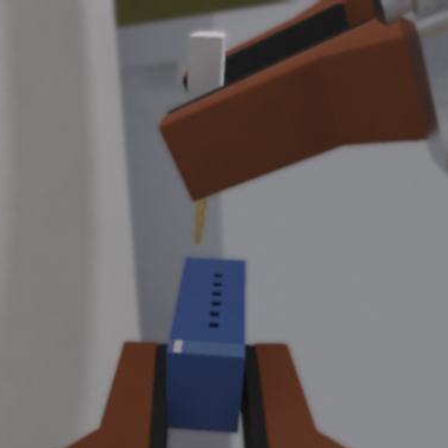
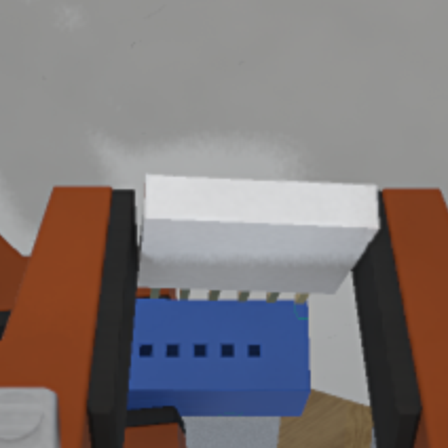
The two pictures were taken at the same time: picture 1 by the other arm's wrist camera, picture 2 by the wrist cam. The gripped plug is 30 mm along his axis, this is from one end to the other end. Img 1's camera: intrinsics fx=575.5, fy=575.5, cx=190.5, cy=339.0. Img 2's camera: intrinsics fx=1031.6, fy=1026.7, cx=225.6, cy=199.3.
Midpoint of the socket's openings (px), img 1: x=216, y=298
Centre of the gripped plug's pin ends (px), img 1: x=200, y=226
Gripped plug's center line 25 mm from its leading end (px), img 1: x=208, y=69
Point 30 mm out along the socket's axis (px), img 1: x=225, y=124
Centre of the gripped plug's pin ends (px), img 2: x=227, y=297
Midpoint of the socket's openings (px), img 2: x=186, y=350
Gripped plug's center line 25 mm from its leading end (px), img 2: x=256, y=219
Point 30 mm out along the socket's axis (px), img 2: x=180, y=272
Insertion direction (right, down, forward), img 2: [-0.01, 0.40, 0.92]
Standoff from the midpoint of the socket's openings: 11.4 mm
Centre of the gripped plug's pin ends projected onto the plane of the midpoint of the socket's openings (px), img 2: x=225, y=324
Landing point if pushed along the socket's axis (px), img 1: x=199, y=283
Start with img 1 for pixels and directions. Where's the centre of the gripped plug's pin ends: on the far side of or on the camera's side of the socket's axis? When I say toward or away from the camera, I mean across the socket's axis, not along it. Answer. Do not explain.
Far side
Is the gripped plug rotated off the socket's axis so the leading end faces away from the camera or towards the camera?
Towards
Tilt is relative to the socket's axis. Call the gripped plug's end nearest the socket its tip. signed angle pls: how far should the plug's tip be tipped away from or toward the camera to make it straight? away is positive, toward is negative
+6°
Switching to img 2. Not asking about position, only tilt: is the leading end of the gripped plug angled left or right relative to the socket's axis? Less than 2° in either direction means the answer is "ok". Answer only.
Left
